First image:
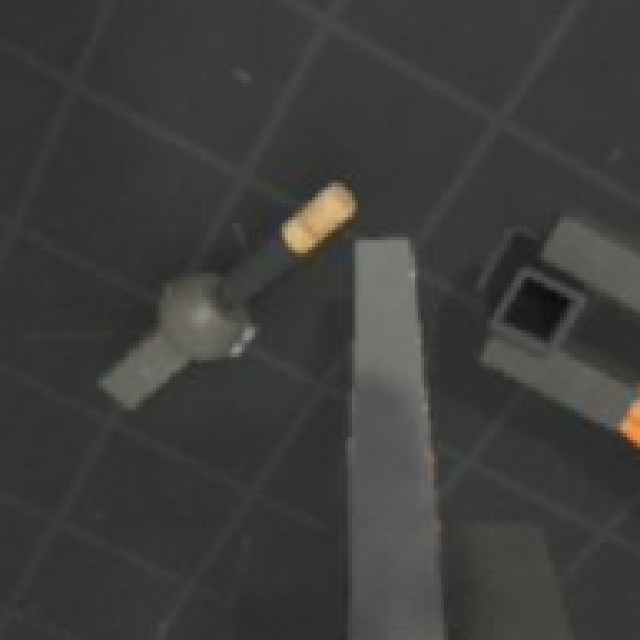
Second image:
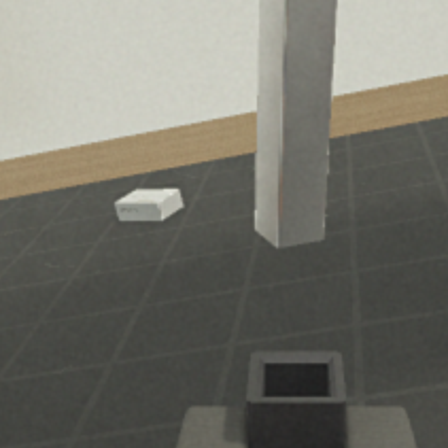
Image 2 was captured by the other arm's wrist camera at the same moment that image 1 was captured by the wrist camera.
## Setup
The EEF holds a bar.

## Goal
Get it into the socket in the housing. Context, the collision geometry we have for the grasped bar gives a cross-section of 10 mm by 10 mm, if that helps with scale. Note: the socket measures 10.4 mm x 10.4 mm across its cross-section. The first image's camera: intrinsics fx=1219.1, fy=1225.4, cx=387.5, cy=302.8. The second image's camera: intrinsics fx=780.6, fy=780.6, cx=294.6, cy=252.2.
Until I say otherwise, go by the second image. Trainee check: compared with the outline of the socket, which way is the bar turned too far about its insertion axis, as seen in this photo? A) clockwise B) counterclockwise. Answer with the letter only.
B
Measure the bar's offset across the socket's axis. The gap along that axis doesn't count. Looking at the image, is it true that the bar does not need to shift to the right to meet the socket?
No
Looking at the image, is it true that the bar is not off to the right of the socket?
Yes
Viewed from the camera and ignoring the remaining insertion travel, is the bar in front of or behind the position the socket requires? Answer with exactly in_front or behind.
behind
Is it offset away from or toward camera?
Away
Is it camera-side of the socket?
No.
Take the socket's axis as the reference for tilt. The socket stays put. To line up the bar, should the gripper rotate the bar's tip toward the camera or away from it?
Rotate the tip 2° toward the camera.
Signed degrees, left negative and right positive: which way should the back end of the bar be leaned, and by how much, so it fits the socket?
-2°
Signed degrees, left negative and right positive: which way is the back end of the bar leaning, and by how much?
+2°
